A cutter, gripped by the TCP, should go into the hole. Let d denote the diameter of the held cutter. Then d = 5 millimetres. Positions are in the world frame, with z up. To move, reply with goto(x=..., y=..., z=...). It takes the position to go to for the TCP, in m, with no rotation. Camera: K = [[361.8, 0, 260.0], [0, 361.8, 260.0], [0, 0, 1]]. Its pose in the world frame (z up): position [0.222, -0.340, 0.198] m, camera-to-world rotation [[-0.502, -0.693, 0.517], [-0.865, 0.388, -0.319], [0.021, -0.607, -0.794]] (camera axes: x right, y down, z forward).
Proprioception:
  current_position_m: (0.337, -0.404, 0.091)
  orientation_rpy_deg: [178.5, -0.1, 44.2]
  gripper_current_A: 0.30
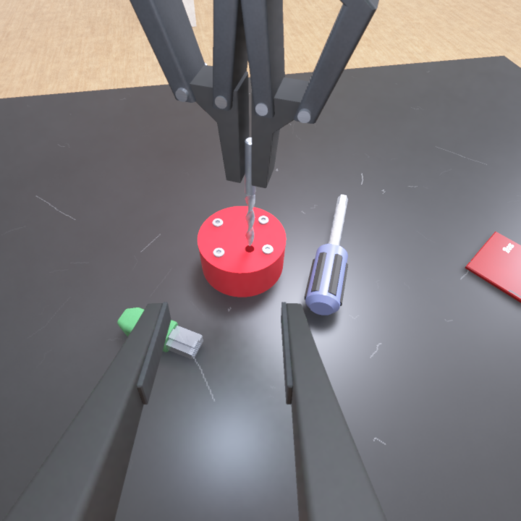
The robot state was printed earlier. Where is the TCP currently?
(0.337, -0.404, 0.091)
